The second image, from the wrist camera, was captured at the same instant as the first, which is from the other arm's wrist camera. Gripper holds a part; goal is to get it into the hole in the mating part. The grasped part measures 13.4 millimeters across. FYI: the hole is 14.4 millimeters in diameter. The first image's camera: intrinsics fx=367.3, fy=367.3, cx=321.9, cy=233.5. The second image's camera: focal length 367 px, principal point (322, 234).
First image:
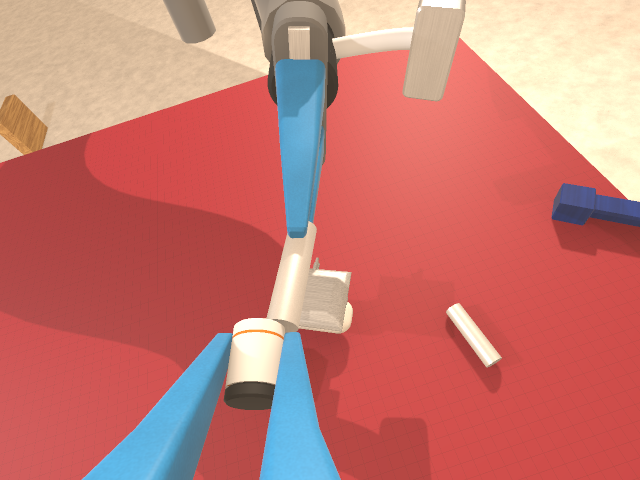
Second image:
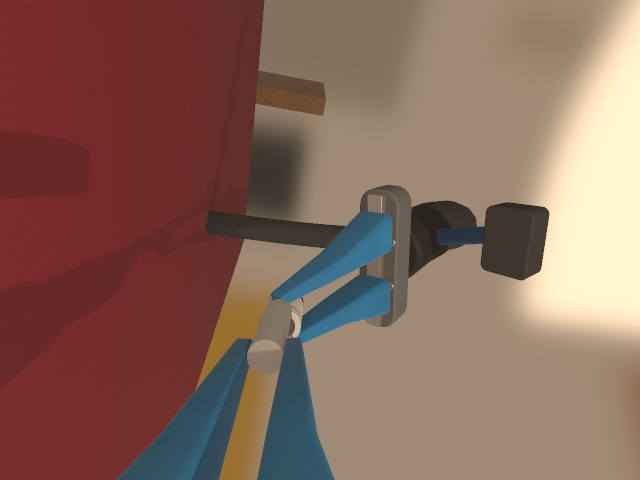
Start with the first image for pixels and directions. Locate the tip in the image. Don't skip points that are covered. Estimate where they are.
(281, 326)
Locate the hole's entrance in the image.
(259, 328)
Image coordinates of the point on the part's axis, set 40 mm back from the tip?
(299, 244)
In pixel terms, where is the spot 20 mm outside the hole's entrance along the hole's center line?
(263, 284)
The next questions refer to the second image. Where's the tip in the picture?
(278, 312)
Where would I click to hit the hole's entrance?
(280, 326)
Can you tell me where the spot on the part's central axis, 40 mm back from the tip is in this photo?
(268, 346)
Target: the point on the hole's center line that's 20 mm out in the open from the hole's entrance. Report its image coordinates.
(276, 348)
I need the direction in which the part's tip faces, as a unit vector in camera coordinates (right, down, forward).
[-0.02, -0.12, 0.99]
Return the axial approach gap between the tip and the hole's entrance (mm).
1.2 mm
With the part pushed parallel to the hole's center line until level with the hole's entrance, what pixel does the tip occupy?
(278, 311)
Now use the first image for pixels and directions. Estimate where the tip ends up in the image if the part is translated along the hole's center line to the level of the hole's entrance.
(281, 329)
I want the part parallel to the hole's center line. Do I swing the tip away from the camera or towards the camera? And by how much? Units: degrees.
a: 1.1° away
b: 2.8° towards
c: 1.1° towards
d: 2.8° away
b
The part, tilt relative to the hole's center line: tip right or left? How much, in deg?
left, 8.5°
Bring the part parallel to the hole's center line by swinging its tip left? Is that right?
no
